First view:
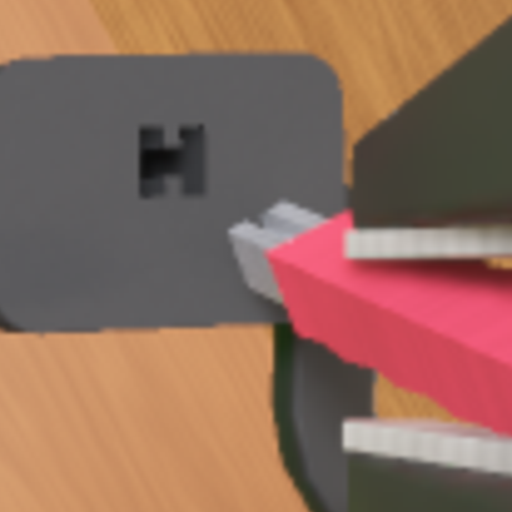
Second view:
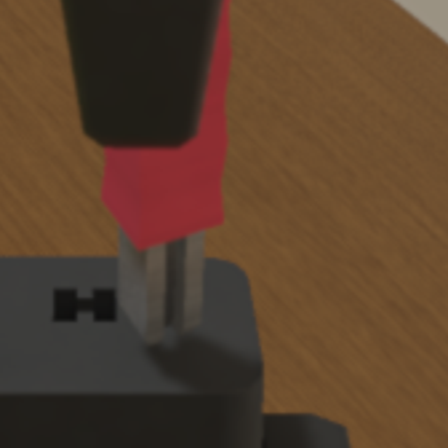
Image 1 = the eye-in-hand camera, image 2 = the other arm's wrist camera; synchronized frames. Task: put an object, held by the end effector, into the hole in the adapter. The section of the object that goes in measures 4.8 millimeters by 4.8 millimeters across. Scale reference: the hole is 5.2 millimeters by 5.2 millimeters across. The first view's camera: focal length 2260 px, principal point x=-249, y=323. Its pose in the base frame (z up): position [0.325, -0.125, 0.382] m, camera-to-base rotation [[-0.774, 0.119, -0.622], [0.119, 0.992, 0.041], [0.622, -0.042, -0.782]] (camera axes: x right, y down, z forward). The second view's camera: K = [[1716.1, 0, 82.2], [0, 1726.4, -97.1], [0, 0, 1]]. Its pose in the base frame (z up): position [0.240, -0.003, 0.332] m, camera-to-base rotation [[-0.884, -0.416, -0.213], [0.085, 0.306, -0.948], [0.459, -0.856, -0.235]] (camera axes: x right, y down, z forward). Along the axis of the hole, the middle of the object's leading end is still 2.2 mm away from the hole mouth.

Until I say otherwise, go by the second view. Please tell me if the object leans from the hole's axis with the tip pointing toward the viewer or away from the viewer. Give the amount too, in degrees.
Away, 12 degrees
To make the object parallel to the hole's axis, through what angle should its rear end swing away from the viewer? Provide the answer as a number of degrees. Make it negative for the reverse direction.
12
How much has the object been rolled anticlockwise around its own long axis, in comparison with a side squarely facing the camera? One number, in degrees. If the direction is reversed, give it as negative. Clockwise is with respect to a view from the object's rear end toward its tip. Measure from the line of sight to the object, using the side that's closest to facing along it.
28
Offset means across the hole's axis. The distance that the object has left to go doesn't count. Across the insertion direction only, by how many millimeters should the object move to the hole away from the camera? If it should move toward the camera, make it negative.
+6.0 mm
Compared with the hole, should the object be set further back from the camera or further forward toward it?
Further back
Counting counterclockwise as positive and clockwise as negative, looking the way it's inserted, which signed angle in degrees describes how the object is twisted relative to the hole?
25°
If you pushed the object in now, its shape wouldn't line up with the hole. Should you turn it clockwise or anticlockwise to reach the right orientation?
Turn it clockwise.
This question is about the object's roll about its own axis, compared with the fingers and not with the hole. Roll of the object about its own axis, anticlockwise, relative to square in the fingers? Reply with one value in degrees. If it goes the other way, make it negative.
28
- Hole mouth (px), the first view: x=172, y=161
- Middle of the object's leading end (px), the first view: x=260, y=242
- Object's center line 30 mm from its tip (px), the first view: x=463, y=332
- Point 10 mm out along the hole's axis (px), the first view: x=227, y=153
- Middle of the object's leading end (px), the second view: x=159, y=322
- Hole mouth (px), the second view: x=84, y=305
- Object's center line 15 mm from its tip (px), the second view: x=162, y=168
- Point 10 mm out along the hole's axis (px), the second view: x=84, y=194
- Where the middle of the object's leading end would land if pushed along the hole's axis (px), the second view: x=158, y=347
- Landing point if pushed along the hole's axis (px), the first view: x=248, y=242
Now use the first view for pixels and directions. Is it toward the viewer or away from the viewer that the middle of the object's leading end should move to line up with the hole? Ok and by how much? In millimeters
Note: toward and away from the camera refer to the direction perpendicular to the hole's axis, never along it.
Toward, 5.4 mm
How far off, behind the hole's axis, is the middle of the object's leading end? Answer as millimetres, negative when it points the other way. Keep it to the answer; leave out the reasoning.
5.4
